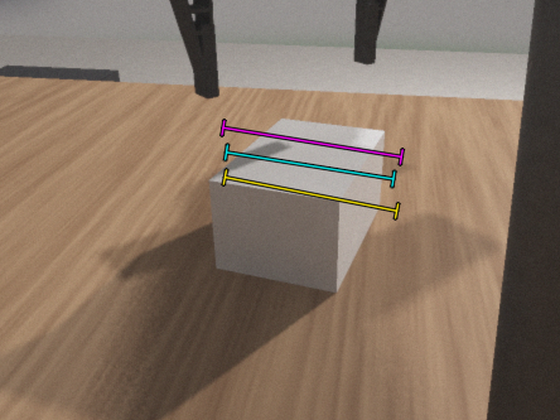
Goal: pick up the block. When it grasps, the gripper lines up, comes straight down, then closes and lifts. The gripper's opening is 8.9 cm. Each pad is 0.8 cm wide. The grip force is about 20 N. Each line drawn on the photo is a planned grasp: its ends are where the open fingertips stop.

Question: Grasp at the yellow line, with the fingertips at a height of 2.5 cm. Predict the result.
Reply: It's held firmly, and lifts cleanly.
